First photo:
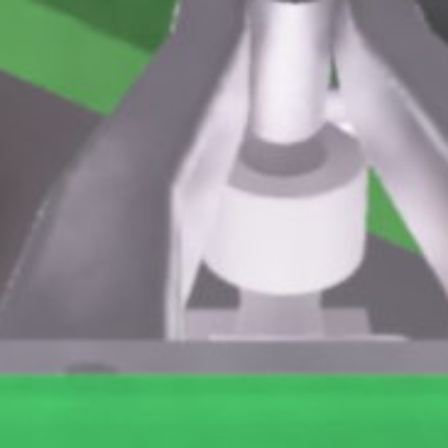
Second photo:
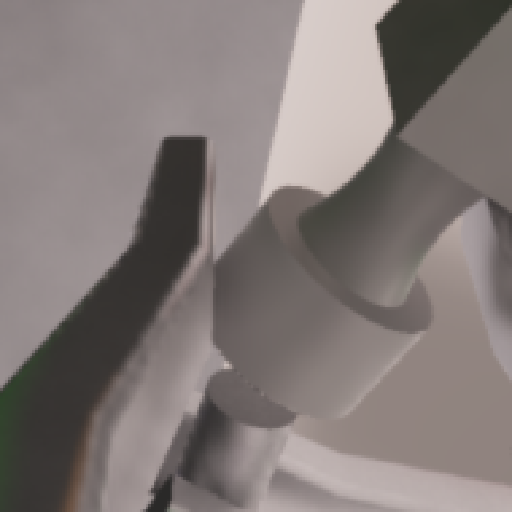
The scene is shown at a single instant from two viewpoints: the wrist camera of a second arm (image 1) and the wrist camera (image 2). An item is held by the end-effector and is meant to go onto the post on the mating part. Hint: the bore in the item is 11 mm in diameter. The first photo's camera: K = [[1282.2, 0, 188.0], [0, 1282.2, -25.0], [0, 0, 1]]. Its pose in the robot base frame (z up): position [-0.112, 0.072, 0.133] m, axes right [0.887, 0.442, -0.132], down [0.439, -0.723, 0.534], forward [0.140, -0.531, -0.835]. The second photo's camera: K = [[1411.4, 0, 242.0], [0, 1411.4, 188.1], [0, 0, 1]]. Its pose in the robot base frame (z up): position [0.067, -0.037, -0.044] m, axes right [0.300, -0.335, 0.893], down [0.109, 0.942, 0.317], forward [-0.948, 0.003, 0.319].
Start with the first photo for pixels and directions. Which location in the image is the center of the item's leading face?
(282, 153)
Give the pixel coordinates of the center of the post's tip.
(282, 110)
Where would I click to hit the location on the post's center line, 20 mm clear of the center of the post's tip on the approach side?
(275, 216)
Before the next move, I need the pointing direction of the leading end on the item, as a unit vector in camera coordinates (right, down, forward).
[-0.01, -0.92, -0.39]
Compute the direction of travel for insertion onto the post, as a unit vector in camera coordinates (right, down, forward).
[0.00, -0.76, -0.65]
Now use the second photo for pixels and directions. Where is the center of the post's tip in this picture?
(252, 397)
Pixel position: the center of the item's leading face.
(275, 344)
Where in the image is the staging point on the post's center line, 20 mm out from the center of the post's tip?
(312, 243)
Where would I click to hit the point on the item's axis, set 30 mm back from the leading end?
(458, 136)
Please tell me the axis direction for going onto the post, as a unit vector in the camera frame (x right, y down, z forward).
[-0.30, 0.84, 0.45]
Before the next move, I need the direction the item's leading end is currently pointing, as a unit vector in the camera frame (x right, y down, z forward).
[-0.58, 0.71, 0.40]
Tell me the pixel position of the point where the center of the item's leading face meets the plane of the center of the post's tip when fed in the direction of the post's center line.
(254, 399)
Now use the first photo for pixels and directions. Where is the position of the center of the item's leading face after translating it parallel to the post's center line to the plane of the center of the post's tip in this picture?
(285, 111)
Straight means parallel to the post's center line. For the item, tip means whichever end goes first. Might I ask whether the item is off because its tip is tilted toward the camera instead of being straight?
No
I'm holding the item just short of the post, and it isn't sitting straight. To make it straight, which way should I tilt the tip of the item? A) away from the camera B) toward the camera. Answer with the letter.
B
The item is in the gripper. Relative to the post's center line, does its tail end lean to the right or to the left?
right
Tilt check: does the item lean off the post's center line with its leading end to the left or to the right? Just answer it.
left
